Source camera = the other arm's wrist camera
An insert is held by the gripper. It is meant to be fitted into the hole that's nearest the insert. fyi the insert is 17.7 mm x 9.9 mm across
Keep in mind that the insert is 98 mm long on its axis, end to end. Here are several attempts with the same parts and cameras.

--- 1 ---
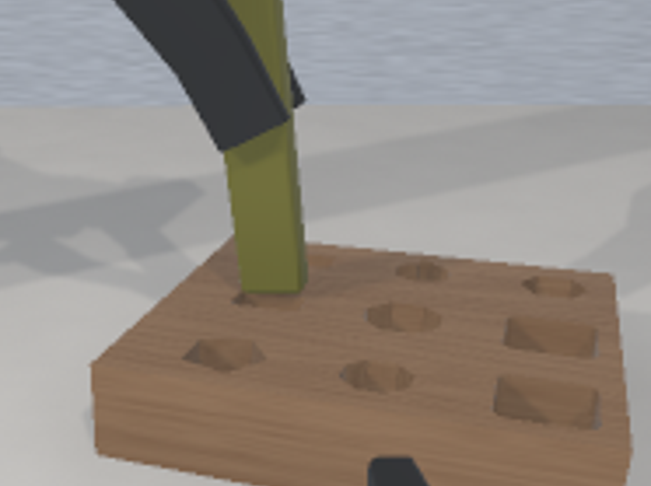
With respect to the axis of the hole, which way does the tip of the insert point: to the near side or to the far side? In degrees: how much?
far side, 4°

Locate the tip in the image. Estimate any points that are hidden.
(275,288)

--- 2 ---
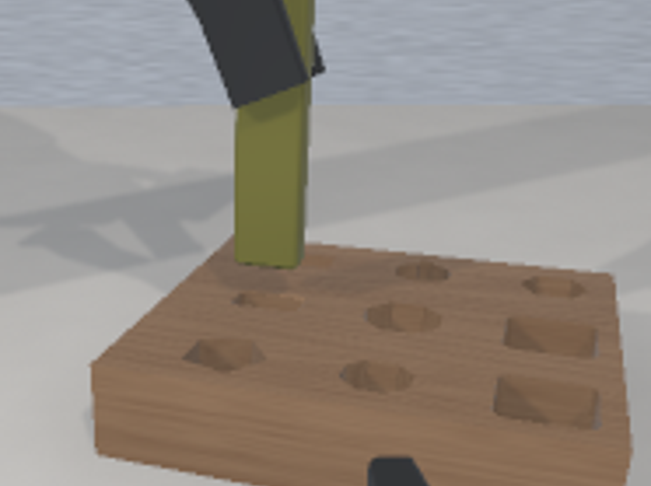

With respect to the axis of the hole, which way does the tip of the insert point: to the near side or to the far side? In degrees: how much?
0°

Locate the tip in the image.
(269,262)
